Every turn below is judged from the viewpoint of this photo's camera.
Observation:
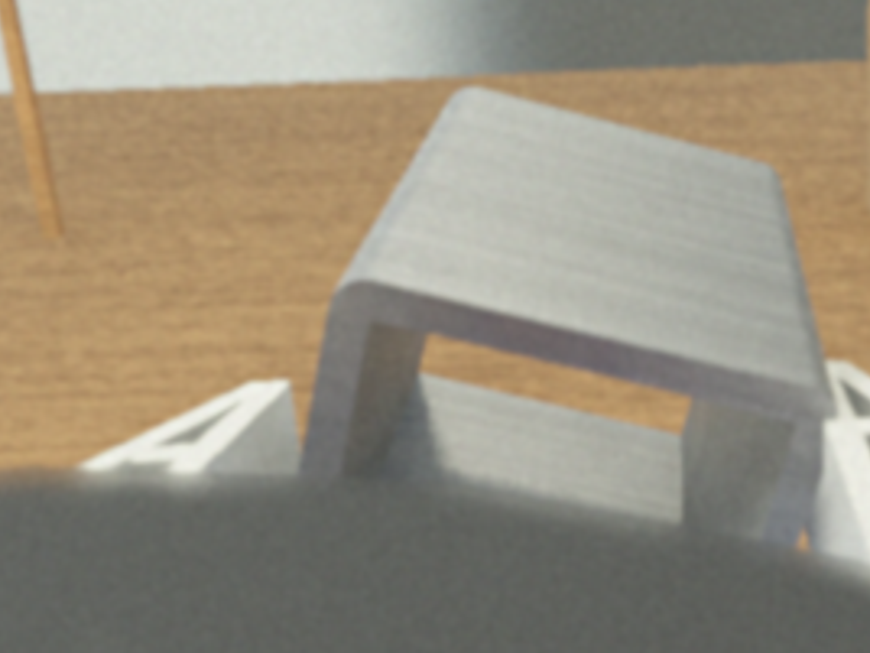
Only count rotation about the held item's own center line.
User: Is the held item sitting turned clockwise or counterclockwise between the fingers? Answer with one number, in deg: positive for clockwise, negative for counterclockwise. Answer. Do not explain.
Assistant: 17.2
